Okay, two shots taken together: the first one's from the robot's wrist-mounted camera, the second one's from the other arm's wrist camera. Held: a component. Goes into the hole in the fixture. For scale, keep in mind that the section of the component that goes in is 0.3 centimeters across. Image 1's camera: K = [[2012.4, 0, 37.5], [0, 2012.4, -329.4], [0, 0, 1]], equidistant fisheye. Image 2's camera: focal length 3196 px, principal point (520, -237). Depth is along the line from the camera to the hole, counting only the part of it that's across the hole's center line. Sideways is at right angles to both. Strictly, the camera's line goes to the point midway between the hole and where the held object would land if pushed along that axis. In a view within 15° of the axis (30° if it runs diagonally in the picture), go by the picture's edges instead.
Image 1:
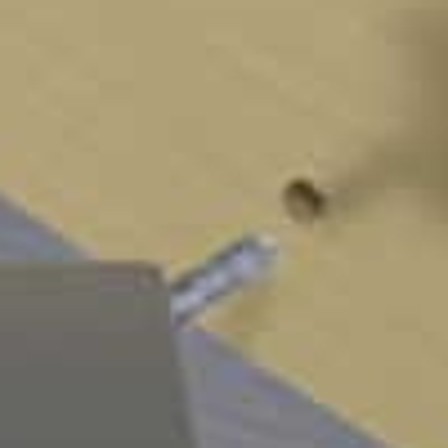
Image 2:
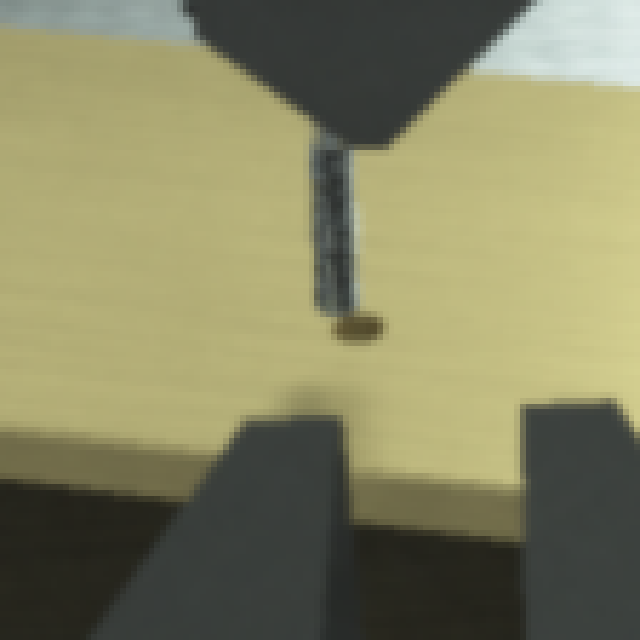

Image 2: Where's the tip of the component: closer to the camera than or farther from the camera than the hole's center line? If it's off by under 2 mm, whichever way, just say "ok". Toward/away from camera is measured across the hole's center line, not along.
Closer
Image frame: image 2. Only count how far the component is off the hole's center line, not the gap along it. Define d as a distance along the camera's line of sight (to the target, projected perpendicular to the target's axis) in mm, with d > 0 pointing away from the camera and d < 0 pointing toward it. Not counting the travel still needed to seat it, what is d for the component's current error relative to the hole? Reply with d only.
-2.9
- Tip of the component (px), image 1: (257, 252)
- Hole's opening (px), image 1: (303, 202)
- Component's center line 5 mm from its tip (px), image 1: (215, 278)
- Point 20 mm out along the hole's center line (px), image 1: (129, 311)
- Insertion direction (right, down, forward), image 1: [0.65, -0.15, 0.74]
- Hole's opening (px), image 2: (358, 328)
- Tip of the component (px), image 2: (337, 306)
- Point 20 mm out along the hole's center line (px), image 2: (350, 68)
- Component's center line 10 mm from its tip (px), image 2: (332, 176)
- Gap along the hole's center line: 3.7 mm
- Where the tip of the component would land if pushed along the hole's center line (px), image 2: (339, 353)
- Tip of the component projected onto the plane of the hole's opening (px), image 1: (287, 233)
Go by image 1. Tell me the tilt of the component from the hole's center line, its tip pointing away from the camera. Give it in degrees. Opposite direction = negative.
0
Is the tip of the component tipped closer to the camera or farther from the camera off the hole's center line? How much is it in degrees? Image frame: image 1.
0°
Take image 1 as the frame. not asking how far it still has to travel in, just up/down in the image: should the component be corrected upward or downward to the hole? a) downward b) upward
b
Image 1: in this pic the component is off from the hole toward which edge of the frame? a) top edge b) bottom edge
b
